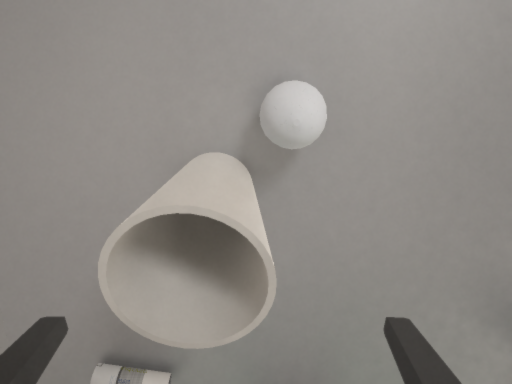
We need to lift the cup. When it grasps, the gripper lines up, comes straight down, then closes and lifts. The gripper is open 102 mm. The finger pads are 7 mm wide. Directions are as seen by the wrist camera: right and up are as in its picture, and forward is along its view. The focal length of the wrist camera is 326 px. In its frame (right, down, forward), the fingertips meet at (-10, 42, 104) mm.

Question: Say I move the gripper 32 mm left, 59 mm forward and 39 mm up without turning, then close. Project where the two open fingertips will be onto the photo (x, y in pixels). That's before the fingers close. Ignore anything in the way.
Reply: (72, 198) and (274, 198)

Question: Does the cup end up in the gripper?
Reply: No
